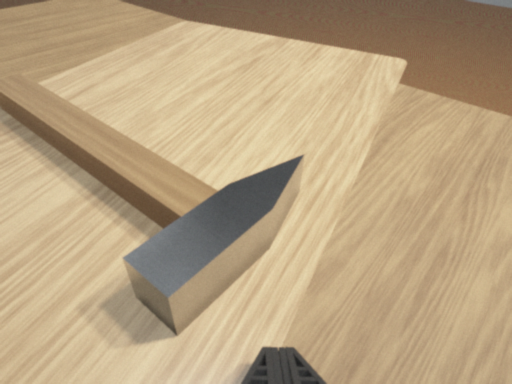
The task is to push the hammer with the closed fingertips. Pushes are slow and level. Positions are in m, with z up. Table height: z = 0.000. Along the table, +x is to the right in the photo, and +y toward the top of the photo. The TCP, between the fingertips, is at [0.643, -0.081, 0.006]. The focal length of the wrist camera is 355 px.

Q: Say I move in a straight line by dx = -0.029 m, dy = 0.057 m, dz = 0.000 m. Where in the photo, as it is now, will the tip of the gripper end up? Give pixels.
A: [210, 235]

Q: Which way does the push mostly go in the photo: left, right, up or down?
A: up

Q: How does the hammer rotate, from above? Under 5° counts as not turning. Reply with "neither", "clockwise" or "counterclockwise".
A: neither
